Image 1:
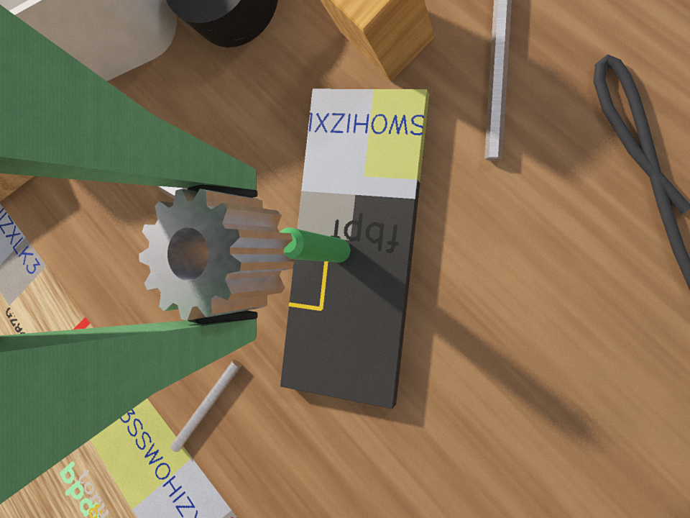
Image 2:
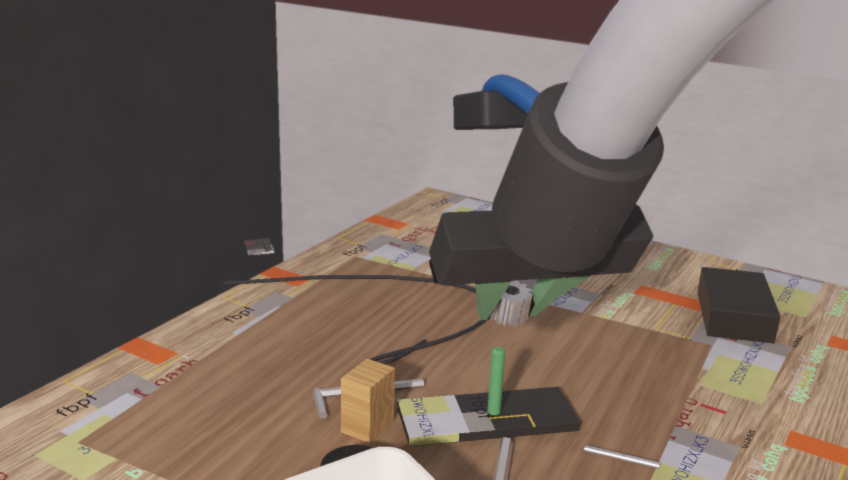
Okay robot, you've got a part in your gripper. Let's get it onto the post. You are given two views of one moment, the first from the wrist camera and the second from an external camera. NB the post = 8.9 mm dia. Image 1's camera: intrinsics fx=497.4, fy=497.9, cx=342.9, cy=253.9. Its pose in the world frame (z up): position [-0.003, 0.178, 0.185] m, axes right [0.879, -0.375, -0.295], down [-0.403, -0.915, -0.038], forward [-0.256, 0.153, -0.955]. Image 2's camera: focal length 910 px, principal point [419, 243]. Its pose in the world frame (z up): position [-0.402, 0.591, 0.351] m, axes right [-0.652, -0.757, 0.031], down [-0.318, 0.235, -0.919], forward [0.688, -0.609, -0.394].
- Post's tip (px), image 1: [287, 242]
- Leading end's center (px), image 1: [245, 254]
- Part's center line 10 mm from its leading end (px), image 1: [217, 254]
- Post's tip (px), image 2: [498, 349]
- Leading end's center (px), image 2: [507, 315]
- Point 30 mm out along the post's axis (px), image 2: [501, 307]
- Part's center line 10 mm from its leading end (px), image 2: [509, 302]
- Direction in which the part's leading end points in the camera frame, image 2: [-0.11, 0.86, 0.50]
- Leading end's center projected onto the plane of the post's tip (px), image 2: [504, 348]
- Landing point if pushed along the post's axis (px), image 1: [287, 257]
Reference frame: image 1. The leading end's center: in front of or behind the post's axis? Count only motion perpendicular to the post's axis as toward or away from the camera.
In front
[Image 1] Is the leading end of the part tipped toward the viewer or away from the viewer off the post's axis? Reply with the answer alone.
Toward
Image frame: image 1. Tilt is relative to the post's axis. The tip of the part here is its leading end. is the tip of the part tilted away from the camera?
no
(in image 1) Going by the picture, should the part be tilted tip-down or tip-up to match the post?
tip-down
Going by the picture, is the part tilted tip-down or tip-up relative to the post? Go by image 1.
tip-up
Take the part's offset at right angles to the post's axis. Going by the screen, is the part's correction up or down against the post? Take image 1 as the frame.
The correction is up on the screen.
